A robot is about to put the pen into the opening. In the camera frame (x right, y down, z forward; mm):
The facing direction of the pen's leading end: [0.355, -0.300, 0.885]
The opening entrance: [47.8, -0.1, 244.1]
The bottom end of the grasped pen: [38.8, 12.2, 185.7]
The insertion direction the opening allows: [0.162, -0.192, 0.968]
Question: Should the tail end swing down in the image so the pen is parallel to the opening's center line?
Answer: no
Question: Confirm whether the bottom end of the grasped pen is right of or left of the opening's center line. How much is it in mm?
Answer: right, 0.8 mm
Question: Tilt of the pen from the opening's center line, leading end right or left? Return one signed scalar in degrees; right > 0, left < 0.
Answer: 12
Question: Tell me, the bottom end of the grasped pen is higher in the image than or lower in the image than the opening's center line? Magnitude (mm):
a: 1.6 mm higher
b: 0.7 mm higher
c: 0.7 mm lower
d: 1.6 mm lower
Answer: c
